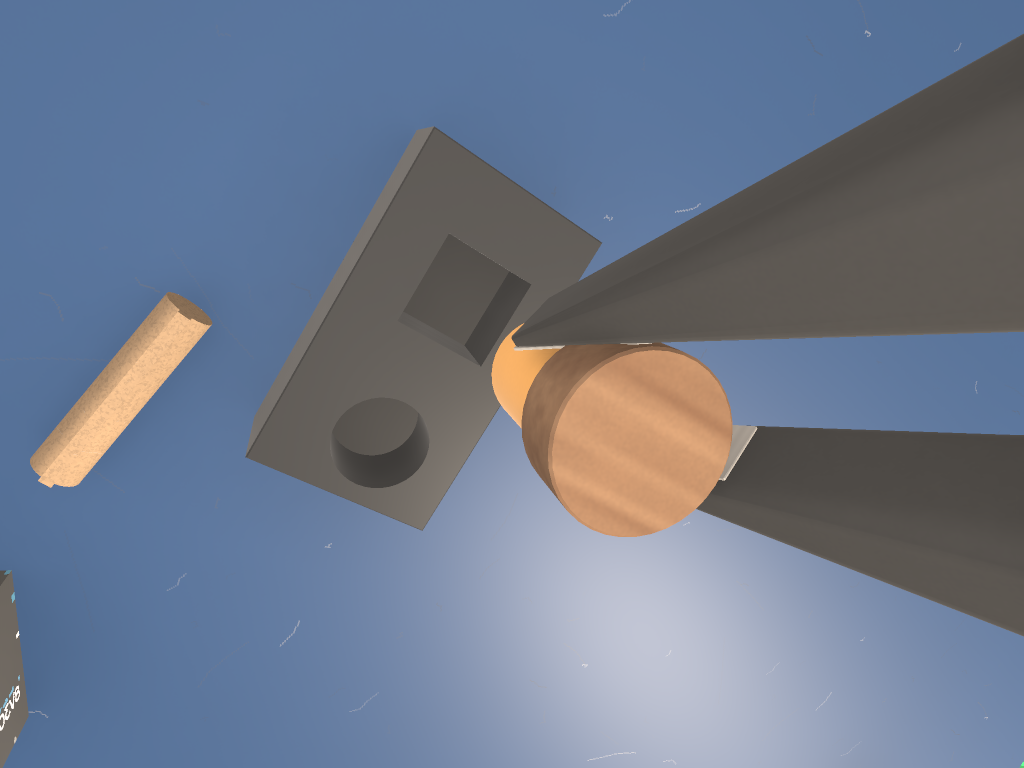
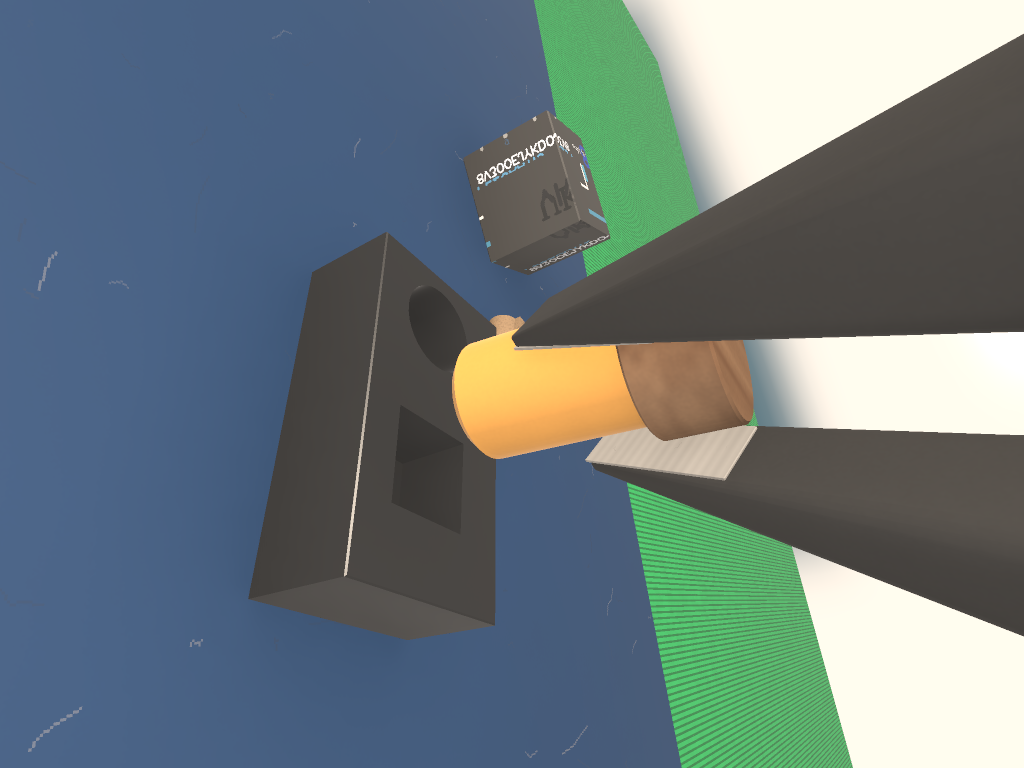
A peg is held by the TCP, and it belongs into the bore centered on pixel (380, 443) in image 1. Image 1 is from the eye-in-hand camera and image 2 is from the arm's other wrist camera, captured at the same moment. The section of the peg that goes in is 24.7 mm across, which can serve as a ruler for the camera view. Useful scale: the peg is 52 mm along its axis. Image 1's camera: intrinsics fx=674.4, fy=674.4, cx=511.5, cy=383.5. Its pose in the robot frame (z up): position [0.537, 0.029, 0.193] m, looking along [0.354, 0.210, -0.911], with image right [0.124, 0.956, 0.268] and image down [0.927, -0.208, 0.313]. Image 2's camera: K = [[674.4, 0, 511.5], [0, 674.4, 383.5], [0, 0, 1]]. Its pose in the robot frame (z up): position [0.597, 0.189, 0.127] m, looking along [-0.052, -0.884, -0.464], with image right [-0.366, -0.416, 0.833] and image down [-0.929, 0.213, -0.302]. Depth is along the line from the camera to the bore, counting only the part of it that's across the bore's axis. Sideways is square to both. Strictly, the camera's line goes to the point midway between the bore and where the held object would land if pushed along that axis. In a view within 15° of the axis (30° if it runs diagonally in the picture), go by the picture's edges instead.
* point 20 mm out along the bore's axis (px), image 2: (499, 302)
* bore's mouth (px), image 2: (439, 328)
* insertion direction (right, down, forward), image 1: [-0.27, -0.31, 0.91]
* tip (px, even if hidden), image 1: (542, 370)
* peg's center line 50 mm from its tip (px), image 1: (640, 442)
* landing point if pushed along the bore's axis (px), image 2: (386, 436)
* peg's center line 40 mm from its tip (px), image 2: (664, 353)
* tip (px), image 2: (480, 402)
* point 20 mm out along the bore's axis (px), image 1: (388, 477)

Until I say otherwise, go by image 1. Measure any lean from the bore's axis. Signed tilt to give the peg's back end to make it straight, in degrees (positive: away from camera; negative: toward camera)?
+4°

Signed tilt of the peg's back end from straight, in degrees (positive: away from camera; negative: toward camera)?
-4°
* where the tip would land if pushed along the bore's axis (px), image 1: (511, 340)

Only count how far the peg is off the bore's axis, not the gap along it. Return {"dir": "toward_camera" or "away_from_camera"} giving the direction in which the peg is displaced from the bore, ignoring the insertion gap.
{"dir": "toward_camera"}

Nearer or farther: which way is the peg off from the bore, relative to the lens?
Nearer
